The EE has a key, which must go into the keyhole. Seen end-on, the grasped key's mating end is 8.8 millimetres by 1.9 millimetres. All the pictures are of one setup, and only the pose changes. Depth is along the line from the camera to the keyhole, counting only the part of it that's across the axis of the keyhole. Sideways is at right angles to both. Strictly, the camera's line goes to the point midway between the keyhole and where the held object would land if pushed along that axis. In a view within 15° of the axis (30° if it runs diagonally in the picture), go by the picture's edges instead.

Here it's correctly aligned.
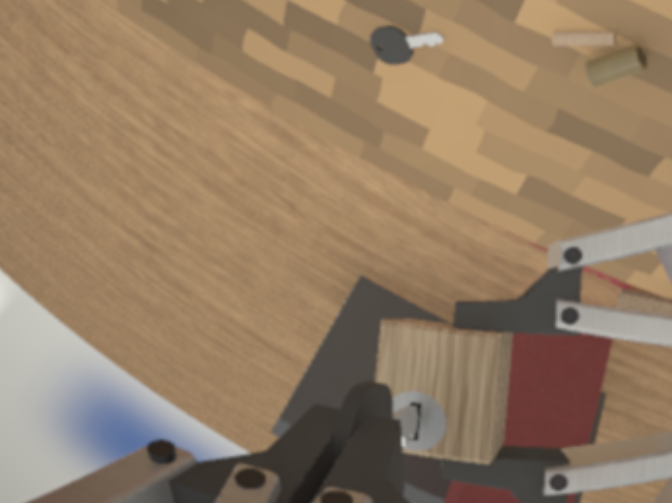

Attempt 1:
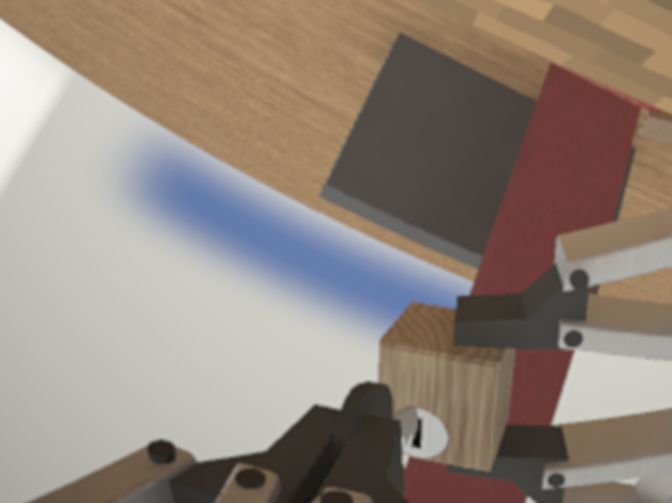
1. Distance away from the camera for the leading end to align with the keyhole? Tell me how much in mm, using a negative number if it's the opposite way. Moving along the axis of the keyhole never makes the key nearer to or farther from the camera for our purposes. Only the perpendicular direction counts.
5.6

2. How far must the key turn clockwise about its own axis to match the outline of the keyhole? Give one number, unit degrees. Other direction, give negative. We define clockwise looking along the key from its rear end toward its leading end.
3.2

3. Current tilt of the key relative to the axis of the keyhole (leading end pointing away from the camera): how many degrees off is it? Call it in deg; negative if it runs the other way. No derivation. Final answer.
21.4

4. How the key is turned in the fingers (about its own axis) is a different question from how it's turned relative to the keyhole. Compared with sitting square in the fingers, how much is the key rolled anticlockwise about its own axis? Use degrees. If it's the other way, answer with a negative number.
0.0

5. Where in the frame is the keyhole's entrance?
[417, 433]

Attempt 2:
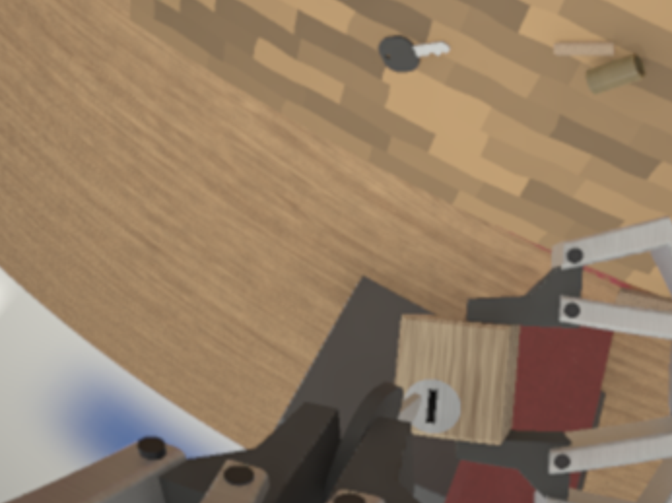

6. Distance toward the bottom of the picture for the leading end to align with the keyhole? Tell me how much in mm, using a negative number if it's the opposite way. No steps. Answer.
2.3

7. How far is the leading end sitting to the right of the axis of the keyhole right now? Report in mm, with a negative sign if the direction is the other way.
0.1

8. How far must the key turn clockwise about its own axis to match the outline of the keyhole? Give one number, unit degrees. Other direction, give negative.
-14.0

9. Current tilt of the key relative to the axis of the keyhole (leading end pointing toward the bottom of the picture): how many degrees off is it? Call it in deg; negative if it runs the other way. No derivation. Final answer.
-5.0

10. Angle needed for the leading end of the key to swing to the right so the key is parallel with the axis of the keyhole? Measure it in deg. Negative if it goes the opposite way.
-0.3

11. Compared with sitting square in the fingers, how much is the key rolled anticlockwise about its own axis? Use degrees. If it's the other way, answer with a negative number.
-14.0

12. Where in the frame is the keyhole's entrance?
[431, 406]

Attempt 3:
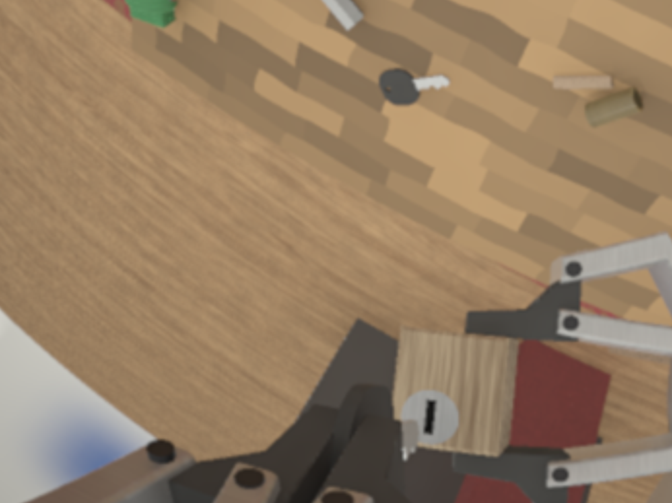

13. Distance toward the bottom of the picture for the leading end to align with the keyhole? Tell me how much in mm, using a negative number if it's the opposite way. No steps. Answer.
-3.3

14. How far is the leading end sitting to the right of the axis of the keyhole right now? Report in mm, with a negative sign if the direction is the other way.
0.4

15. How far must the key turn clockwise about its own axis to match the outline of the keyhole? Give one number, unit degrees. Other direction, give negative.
0.8

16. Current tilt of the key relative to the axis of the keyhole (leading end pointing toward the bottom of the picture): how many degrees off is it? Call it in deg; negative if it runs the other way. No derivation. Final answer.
1.3

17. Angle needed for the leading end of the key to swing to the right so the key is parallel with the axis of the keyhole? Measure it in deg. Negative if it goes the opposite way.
-0.7

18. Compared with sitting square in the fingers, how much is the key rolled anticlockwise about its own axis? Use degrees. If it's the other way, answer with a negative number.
0.8

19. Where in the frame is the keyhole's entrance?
[429, 417]

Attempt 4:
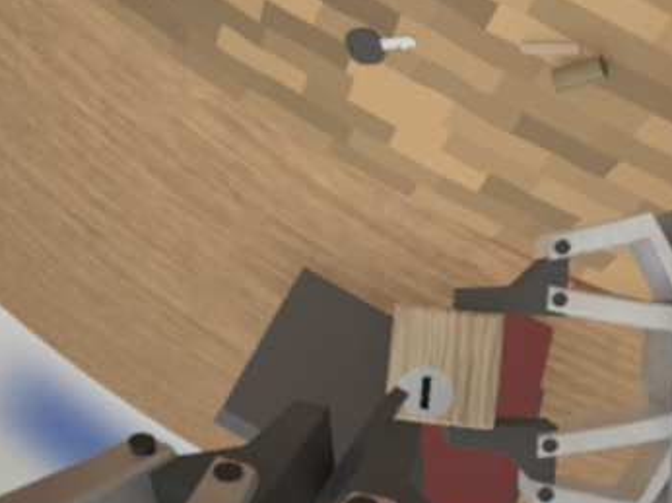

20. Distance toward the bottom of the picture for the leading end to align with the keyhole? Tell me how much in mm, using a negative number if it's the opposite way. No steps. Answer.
-0.5

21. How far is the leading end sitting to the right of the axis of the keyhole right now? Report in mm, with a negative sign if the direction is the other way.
-2.9

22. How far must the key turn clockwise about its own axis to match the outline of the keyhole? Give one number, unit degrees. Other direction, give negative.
-24.6

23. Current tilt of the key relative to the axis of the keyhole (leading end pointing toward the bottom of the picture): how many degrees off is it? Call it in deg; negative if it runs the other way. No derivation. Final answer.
-5.0

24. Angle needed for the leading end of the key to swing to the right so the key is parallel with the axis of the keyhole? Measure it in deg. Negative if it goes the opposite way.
-0.4

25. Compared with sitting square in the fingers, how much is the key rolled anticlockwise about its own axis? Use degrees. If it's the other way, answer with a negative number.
-25.1

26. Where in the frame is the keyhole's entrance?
[425, 392]

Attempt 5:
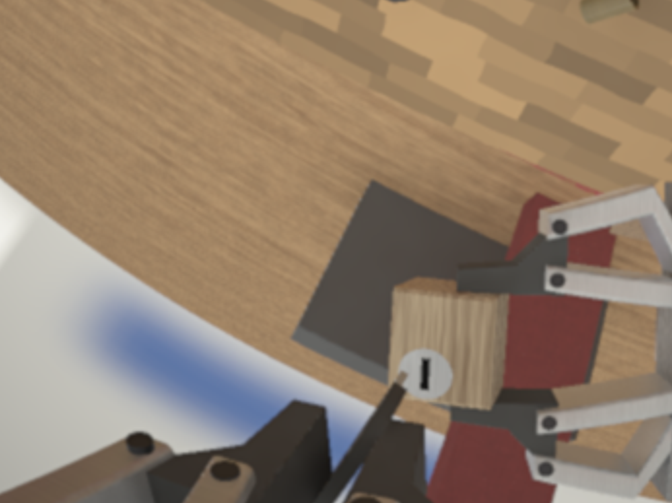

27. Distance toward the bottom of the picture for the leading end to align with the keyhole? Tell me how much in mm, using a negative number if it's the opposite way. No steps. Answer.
5.3

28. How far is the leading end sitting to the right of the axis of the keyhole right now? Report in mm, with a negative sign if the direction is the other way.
0.6

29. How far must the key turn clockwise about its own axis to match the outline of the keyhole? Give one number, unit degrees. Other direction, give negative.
-27.5

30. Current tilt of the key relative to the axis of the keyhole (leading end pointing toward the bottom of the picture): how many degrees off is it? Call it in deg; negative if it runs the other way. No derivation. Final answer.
-4.6

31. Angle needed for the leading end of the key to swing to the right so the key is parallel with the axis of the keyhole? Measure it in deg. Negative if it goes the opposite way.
5.2

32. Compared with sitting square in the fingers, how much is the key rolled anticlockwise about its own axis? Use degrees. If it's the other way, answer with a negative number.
-27.7

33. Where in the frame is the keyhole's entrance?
[425, 374]

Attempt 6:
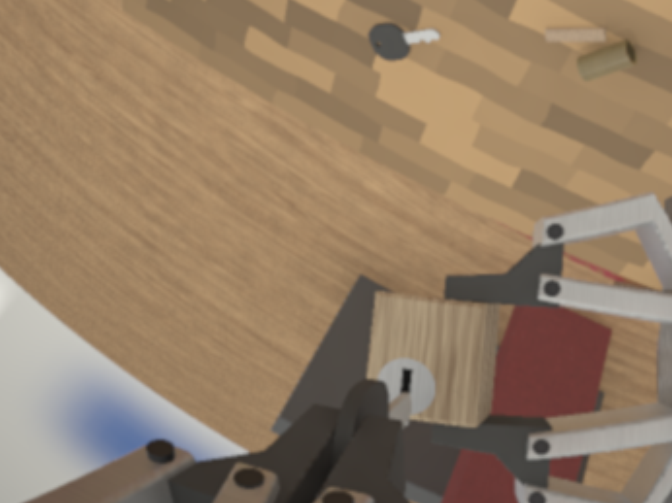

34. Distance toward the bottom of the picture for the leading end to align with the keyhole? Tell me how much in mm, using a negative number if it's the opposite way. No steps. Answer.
-3.9

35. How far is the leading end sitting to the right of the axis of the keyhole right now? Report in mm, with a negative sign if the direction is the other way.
3.2

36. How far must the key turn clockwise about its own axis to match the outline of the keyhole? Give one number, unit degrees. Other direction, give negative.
0.0

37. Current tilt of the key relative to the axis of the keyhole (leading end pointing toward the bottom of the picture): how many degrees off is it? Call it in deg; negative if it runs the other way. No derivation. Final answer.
-4.7

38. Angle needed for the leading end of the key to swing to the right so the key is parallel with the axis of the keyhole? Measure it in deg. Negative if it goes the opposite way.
1.9

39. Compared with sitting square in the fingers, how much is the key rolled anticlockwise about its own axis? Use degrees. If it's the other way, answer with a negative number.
-0.1

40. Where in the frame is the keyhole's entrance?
[405, 386]

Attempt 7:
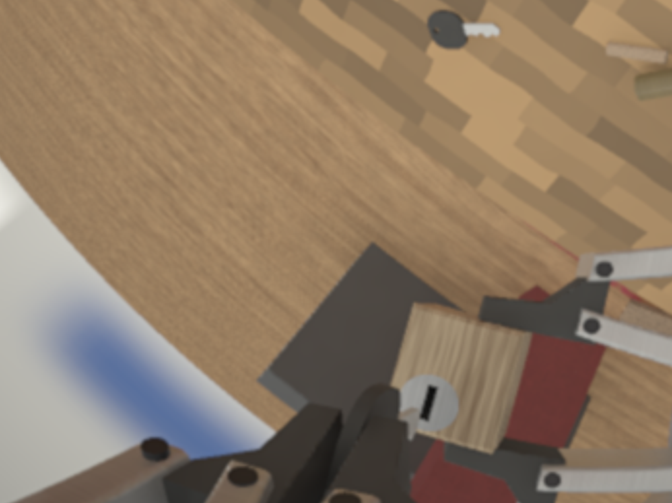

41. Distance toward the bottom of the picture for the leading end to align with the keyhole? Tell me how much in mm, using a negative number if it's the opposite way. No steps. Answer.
-3.8

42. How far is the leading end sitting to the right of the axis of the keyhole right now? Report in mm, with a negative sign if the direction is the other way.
-1.1

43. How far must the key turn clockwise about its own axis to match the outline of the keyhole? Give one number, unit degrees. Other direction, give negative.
0.1

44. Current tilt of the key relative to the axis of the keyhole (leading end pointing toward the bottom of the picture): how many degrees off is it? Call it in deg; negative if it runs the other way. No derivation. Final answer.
0.5

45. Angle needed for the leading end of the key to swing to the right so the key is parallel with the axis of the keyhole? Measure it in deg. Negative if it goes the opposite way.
0.1

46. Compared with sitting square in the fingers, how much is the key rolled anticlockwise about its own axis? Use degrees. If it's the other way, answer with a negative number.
-9.6

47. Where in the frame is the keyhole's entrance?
[428, 403]
